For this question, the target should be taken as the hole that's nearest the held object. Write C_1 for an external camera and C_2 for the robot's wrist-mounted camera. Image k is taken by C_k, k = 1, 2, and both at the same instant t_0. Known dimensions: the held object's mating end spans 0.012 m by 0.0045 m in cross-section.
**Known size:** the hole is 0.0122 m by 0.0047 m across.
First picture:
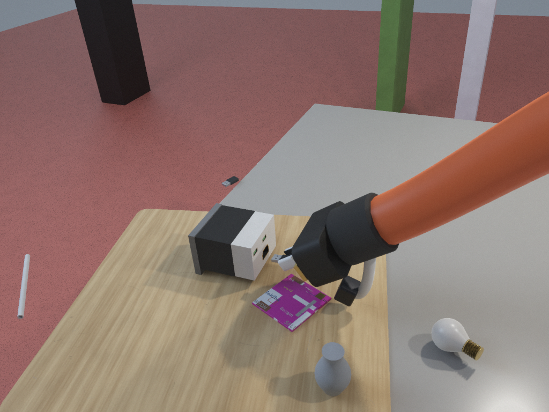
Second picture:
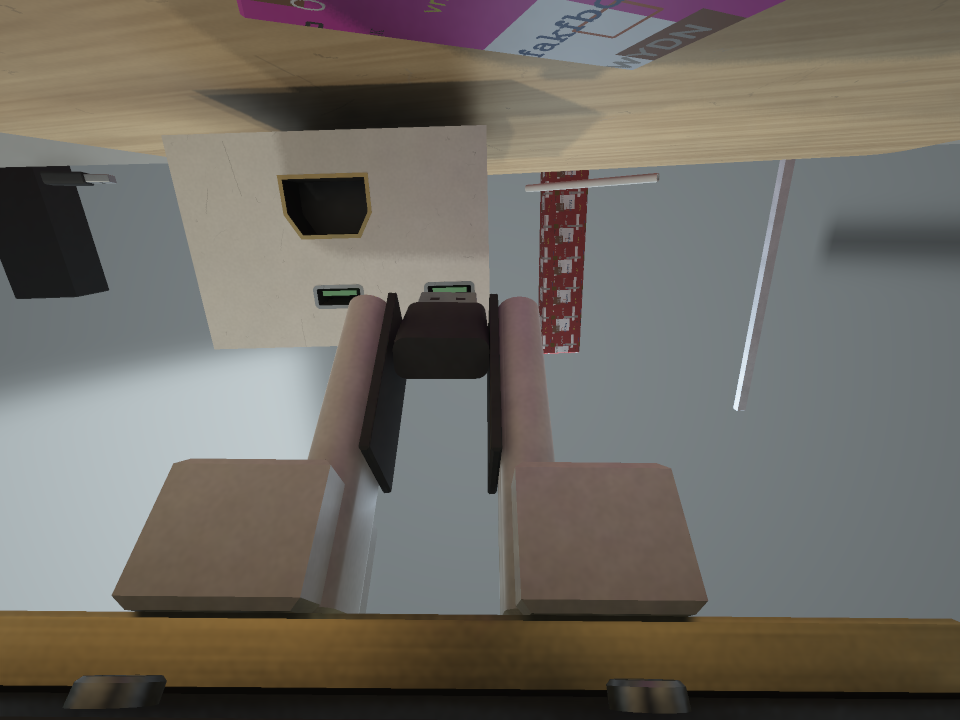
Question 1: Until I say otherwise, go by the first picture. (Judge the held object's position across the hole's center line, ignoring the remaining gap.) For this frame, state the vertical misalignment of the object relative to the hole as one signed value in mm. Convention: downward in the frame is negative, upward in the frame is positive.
-3.2 mm

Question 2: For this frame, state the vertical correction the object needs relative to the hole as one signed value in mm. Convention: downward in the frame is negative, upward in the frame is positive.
+3.2 mm

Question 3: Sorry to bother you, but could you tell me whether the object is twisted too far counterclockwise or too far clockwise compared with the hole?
Clockwise

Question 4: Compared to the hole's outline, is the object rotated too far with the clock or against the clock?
with

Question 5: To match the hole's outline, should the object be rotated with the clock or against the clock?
against

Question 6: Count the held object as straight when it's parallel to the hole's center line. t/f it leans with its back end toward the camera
true

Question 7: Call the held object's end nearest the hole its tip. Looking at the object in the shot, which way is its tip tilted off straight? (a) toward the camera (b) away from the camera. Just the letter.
b
